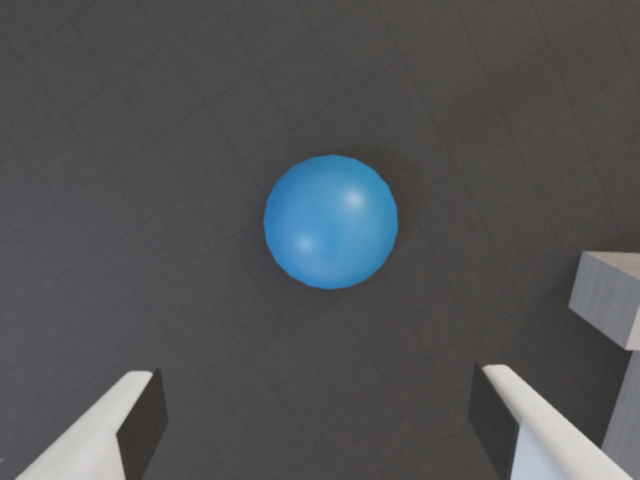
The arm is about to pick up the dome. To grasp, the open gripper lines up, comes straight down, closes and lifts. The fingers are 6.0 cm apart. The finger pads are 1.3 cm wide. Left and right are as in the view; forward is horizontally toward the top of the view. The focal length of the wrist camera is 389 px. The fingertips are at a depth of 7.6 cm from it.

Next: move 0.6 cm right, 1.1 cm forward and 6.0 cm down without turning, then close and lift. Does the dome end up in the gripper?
No.

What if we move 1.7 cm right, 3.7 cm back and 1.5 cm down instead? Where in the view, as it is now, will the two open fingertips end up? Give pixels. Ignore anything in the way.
(269, 475) and (498, 471)

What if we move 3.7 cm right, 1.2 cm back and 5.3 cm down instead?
(336, 315) and (514, 312)

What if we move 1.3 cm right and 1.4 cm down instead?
(243, 353) and (502, 349)

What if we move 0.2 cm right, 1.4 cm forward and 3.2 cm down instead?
(211, 268) and (439, 264)

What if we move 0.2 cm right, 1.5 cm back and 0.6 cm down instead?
(193, 431) and (463, 426)
